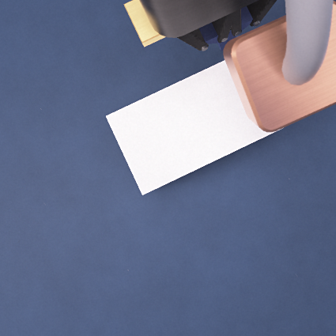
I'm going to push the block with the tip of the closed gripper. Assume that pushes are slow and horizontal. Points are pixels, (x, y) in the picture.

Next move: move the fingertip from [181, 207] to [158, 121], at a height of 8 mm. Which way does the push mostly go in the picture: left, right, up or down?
up

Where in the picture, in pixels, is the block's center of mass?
[197, 125]

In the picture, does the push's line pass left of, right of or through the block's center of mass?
Left of it

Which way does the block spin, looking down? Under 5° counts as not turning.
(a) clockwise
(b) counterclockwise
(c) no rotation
a
